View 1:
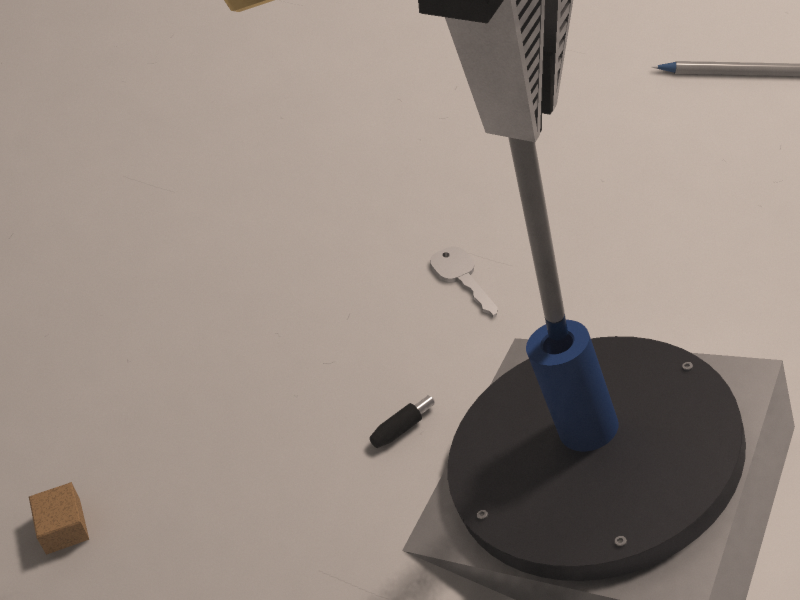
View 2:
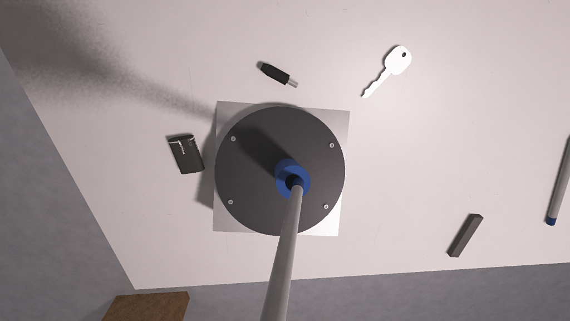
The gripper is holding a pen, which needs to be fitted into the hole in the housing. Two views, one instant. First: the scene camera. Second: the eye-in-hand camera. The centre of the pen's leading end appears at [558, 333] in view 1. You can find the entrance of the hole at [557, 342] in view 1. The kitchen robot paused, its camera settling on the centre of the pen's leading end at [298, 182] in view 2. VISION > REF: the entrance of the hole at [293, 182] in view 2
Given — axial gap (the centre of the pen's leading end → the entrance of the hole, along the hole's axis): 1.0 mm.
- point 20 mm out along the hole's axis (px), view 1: [544, 305]
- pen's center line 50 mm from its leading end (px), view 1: [544, 259]
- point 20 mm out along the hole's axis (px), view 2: [296, 188]
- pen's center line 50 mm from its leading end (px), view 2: [291, 218]
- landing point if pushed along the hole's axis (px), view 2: [298, 181]
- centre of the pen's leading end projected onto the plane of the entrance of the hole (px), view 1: [558, 335]

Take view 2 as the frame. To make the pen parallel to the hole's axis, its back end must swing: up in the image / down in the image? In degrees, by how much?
up, 12°

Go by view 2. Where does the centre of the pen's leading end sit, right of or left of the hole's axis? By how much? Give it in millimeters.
right, 4 mm

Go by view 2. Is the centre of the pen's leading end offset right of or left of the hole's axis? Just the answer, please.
right

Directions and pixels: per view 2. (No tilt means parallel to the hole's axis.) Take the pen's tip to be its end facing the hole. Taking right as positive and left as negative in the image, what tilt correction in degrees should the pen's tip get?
-11°

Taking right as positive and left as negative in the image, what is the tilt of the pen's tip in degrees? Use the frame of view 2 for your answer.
11°

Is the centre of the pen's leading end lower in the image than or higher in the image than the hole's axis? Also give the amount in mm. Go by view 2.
higher, 1 mm

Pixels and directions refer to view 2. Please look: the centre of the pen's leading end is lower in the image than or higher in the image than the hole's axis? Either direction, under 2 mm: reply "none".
none

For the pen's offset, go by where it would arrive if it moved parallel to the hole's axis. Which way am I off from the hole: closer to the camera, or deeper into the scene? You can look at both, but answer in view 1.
Deeper into the scene.

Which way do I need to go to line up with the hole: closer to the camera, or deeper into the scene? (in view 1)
Closer to the camera.
